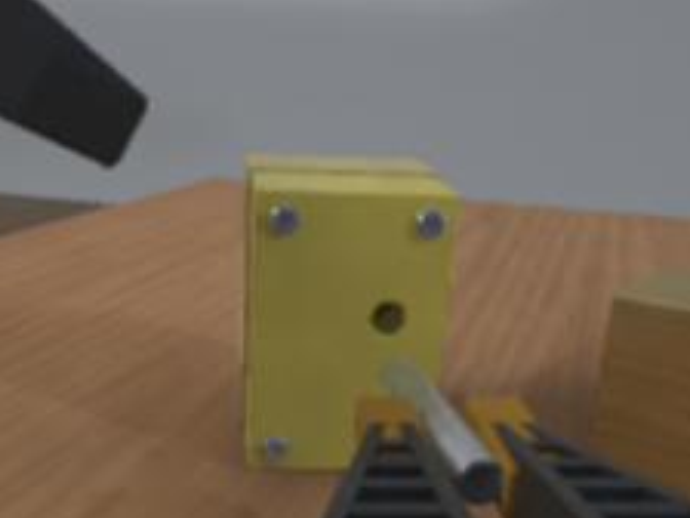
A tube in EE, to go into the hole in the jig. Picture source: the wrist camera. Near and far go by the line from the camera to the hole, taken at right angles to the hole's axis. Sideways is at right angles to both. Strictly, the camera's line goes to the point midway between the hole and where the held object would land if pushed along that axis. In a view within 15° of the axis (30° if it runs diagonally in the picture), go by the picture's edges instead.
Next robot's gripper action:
Tilt the tube's tail end 3° left, pivoting on its tip. Move the tube 3.7 mm right and 1.1 mm toward the camera. Then slide it straight in.
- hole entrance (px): (388, 319)
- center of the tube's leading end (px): (396, 373)
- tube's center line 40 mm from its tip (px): (462, 459)
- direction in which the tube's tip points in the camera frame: [-0.09, -0.36, 0.93]
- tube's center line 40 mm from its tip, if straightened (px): (449, 471)
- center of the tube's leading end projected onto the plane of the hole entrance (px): (374, 333)
